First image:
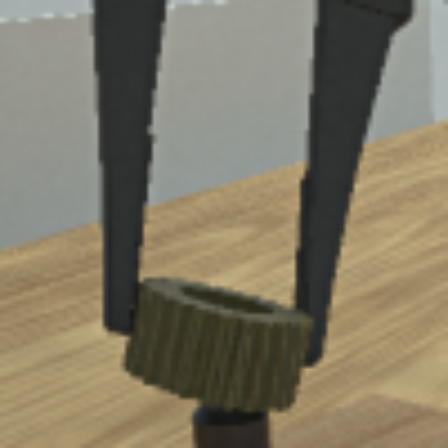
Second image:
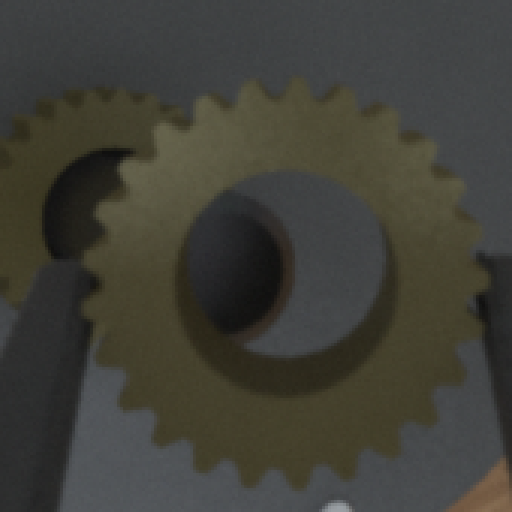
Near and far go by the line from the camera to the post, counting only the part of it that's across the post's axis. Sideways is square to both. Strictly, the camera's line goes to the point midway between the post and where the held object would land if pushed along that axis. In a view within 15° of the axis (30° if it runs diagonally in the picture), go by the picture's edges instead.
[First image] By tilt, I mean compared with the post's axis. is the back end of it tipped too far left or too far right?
right
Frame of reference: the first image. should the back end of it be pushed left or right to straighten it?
left
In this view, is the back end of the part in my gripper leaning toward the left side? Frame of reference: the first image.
No
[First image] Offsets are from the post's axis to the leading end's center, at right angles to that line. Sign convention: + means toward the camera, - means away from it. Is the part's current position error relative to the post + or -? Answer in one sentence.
The error is +.
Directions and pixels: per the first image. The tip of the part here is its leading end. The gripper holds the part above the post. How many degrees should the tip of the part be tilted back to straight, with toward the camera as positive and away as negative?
-5°
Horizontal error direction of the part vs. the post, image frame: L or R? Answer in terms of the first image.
L
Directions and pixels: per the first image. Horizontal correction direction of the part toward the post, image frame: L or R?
R
